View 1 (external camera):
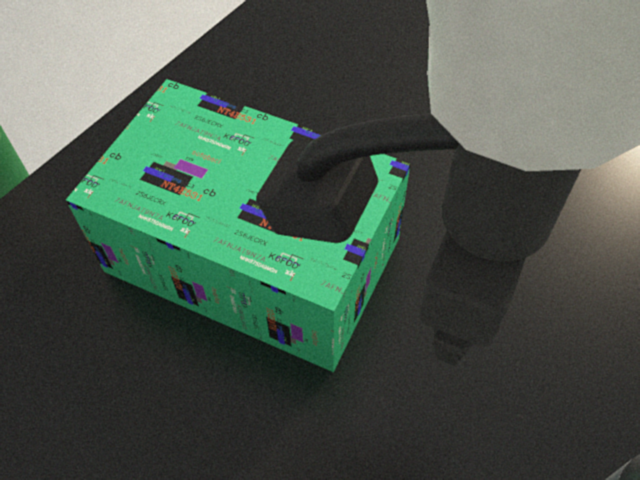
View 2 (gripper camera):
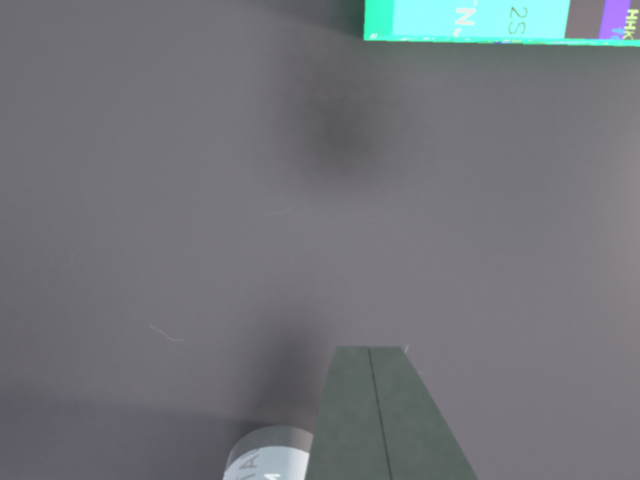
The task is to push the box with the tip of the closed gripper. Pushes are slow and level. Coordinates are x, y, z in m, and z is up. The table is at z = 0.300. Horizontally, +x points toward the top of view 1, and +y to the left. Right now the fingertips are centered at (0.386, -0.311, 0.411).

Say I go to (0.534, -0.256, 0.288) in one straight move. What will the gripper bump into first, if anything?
The box
